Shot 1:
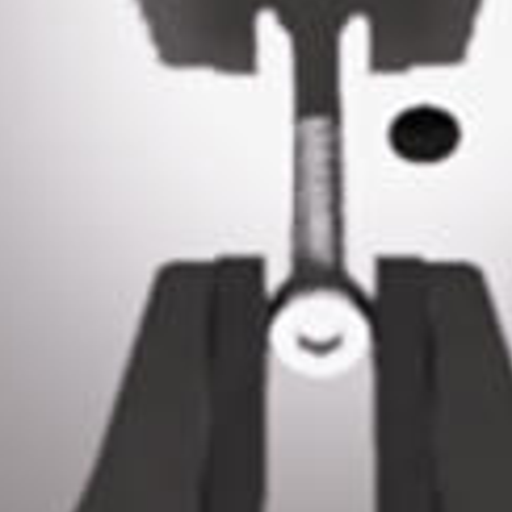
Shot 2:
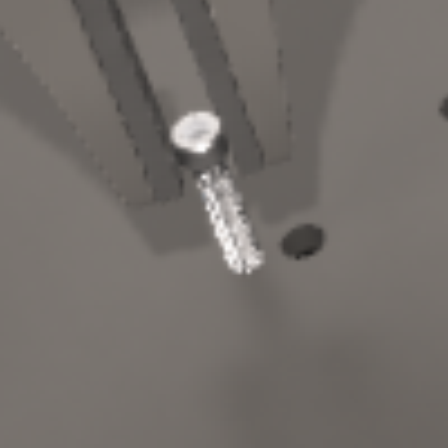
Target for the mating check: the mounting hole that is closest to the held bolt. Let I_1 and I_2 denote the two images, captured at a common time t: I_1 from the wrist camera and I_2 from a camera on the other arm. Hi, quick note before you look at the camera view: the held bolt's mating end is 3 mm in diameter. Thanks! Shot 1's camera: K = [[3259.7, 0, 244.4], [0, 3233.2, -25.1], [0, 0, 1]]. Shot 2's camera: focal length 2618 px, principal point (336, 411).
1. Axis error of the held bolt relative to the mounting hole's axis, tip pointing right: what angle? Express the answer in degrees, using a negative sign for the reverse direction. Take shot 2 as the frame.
0

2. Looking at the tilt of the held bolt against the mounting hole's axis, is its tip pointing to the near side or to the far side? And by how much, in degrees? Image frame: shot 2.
0 deg

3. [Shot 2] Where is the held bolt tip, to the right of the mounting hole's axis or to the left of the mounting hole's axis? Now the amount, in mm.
5.1 mm left

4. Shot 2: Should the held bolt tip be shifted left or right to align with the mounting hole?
Right
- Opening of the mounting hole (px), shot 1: (424, 134)
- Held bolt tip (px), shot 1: (319, 141)
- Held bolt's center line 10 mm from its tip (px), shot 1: (319, 260)
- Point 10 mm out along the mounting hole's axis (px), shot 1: (430, 253)
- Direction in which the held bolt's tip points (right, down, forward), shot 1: [0.02, -0.51, 0.86]
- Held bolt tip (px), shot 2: (246, 260)
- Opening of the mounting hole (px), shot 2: (302, 241)
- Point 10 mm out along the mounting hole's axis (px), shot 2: (273, 161)
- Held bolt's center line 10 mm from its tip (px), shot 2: (215, 180)
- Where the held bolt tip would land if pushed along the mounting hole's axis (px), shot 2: (247, 261)
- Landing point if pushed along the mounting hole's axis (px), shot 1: (319, 139)
